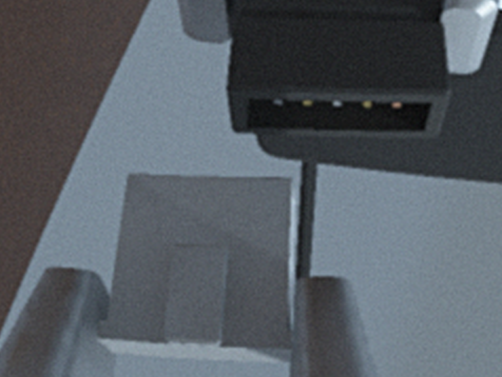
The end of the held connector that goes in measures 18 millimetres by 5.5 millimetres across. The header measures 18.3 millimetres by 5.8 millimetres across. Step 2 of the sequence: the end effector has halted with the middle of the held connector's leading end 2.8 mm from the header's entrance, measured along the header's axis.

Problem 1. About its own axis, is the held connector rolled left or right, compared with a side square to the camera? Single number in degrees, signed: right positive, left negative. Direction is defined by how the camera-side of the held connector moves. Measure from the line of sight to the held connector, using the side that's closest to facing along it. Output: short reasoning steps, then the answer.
Across its leading end, its midline runs from (133, 183) to (293, 187)
Square to the camera, that would run from (131, 176) to (293, 193)
So it's rolled about 10° left
Answer: -10
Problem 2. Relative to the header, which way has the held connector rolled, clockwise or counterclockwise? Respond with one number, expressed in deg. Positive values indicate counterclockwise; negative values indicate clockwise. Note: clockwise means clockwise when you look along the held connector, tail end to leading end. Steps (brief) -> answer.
Across its leading end, its midline runs from (133, 183) to (293, 187)
Matched to the header, that would run from (132, 181) to (293, 189)
So it's rolled about 3° counterclockwise
Answer: 3
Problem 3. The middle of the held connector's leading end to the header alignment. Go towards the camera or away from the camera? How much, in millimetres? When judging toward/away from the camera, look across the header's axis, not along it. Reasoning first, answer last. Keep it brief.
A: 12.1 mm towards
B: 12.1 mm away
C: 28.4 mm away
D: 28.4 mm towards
Leading end at (212, 185), header at (337, 116)
Gap along the axis ≈ 2.8 mm
Pushed straight in, it lands at (214, 163)
Its miss has a component of 54.5 px away from the camera
Scale that way ≈ 4.5 px/mm
Offset = 54.5 / 4.5 = 12.1 mm
Answer: A
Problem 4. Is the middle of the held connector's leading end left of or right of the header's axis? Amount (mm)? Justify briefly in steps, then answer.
Leading end at (212, 185), header at (337, 116)
Gap along the axis ≈ 2.8 mm
Pushed straight in, it lands at (214, 163)
Its miss has a component of 120.1 px left
Scale that way ≈ 9.48 px/mm
Offset = 120.1 / 9.48 = 12.7 mm
Answer: left, 12.7 mm
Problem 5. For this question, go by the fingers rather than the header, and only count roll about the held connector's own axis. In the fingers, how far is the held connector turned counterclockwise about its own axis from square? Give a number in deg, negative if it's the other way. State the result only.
0
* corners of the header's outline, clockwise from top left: (243, 98), (432, 102), (424, 131), (246, 127)
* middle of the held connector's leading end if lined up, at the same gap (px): (337, 140)
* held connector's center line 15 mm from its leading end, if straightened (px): (201, 315)
